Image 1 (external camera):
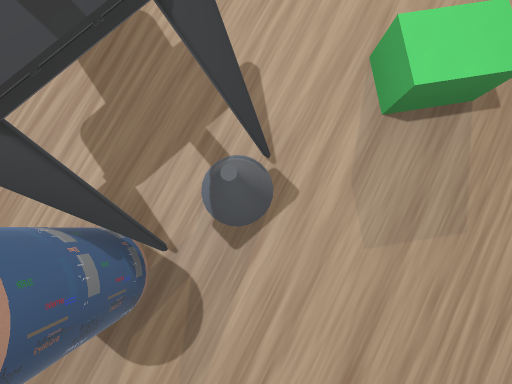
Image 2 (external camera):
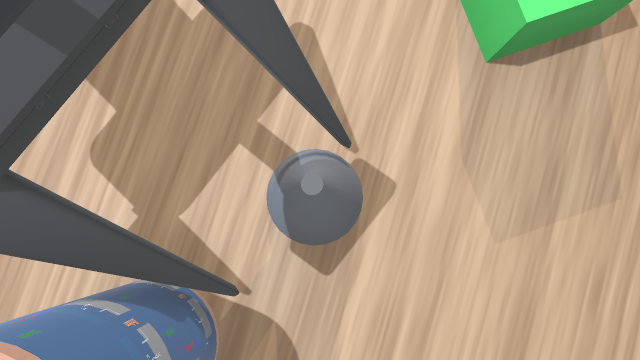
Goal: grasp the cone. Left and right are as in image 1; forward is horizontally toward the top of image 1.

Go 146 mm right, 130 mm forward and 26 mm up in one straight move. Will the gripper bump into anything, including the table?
Yes.
